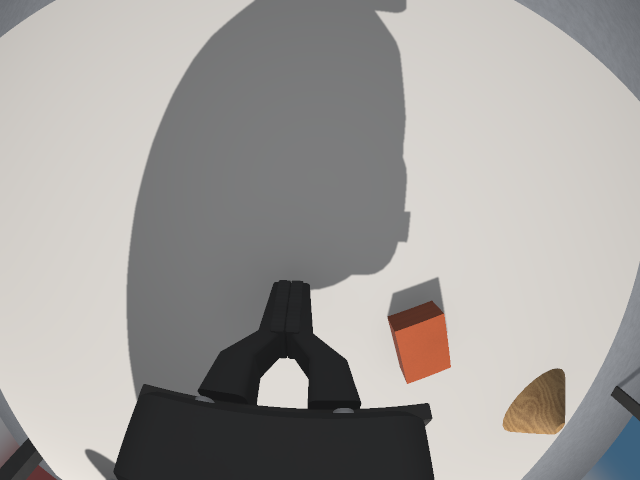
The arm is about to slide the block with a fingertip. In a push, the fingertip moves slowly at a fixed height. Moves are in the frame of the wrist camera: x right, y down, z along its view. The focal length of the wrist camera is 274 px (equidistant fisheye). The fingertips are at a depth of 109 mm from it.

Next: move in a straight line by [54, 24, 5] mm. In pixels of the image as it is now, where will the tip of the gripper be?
[413, 342]

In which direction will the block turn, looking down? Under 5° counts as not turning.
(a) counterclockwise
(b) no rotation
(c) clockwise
c

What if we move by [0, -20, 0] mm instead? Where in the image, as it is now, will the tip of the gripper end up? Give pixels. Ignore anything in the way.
[291, 247]
